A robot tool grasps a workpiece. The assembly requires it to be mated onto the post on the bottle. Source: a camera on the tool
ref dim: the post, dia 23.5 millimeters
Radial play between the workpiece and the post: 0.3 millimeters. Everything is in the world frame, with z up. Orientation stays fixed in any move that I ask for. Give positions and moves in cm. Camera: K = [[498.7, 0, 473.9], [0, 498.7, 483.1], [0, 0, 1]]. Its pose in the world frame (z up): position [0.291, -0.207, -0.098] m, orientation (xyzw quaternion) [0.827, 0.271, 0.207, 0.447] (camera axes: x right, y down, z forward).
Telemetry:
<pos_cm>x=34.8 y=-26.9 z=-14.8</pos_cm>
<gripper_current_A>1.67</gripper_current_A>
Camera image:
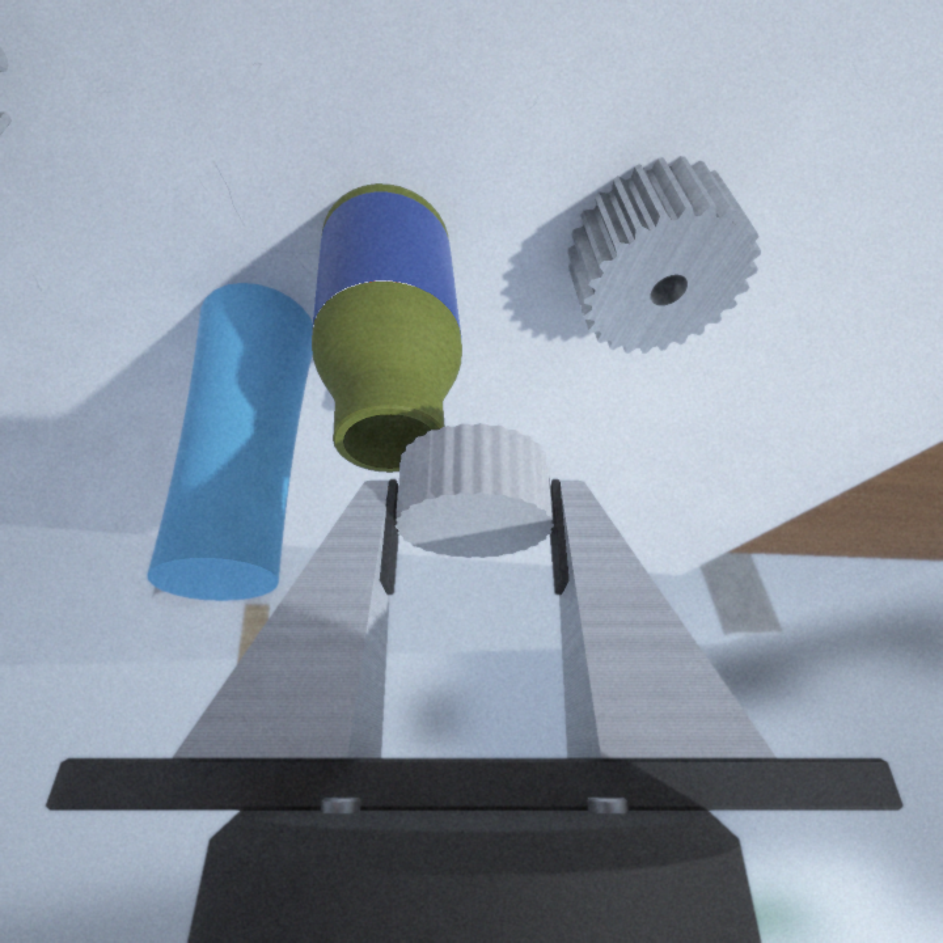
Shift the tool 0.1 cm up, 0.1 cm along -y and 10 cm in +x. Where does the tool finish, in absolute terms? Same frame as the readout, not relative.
x=44.8 y=-27.0 z=-14.7

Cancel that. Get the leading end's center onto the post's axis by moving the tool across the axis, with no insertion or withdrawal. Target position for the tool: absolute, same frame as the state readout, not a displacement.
x=33.6 y=-28.0 z=-14.8
